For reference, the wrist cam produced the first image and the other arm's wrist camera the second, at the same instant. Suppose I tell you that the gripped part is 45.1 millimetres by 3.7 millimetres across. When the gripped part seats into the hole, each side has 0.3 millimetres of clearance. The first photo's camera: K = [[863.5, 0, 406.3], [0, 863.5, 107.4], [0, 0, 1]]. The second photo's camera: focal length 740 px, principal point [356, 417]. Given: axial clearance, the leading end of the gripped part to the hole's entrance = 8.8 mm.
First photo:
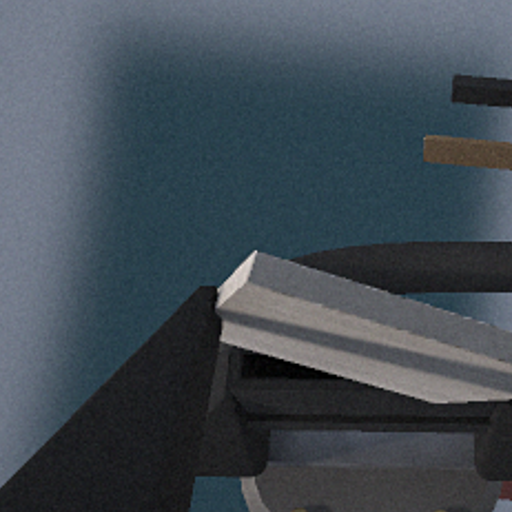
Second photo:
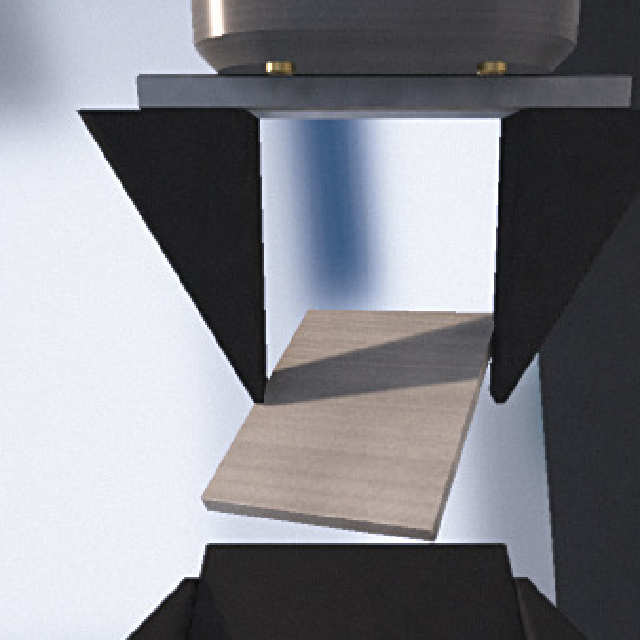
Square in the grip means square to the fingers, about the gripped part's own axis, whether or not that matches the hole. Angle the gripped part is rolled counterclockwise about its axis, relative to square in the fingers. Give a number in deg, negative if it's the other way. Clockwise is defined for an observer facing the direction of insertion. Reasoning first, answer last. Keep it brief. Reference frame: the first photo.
Across its leading end, its midline runs from [316, 369] to [322, 347]
Square in the fingers, that would run from [318, 369] to [319, 347]
So it's rolled about 13° clockwise
=> -13

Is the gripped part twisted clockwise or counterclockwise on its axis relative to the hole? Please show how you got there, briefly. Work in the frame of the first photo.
Across its leading end, its midline runs from [316, 369] to [322, 347]
Matched to the hole, that would run from [318, 369] to [320, 347]
So it's rolled about 12° clockwise
=> clockwise

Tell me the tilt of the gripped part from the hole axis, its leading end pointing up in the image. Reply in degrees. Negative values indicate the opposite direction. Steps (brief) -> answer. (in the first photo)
Leading end at [319, 358]
50 mm back along its center line: [415, 331]
If it were straight, that would be at [290, 262]
The difference has a component of 61.3 px down in the image
At about 7.96 px/mm, that's 61.3 / 7.96 = 7.7 mm
Its rear end leans asin(7.7 / 50) = 9° that way, so its leading end points up in the image
=> +9

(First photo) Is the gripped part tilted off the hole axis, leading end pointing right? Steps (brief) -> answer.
Leading end at [319, 358]
50 mm back along its center line: [415, 331]
If it were straight, that would be at [290, 262]
The difference has a component of 125.9 px right
At about 8.14 px/mm, that's 125.9 / 8.14 = 15.5 mm
Its rear end leans asin(15.5 / 50) = 18° that way, so its leading end points left
=> no
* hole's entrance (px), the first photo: [366, 367]
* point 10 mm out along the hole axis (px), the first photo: [365, 353]
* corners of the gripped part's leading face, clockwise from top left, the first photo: [197, 310], [439, 382], [435, 403], [189, 332]
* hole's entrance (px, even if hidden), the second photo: [356, 560]
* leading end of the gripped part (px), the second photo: [311, 519]
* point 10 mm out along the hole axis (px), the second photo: [356, 516]
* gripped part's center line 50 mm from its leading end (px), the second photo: [390, 339]
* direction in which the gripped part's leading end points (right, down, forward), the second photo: [-0.31, 0.71, -0.63]
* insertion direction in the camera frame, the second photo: [0.00, 0.63, -0.78]
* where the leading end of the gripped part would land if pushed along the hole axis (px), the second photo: [308, 558]
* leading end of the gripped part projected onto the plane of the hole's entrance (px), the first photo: [322, 369]
